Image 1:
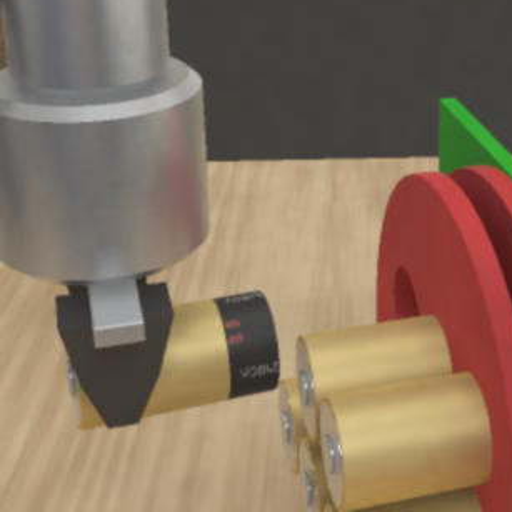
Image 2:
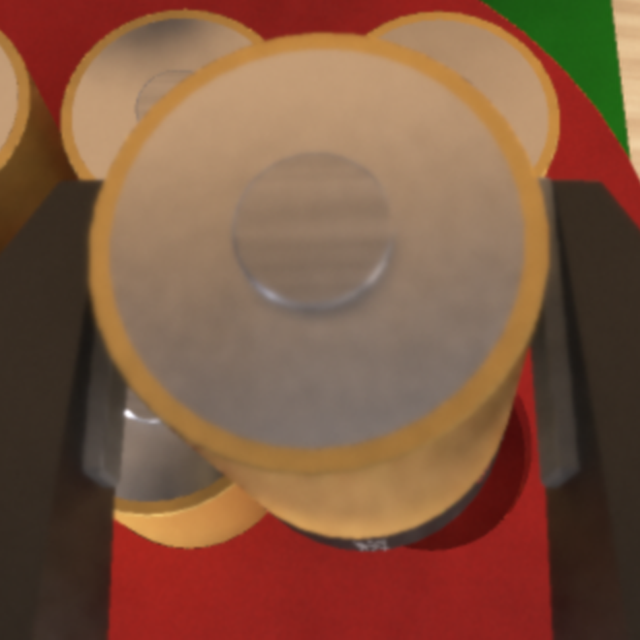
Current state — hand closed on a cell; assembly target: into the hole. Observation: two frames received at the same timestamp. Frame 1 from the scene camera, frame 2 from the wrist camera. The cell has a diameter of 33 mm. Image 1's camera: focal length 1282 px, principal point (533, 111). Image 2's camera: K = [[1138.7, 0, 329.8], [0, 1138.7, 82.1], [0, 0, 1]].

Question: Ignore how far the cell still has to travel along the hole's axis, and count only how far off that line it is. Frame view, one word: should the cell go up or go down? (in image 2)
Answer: up
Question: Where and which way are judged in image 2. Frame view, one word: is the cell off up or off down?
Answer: down
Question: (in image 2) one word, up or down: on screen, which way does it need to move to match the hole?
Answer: up
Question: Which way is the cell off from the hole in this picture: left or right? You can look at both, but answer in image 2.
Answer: left
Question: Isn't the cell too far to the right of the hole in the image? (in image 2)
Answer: No
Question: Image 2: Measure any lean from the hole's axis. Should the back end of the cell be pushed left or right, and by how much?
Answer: Right, 5°
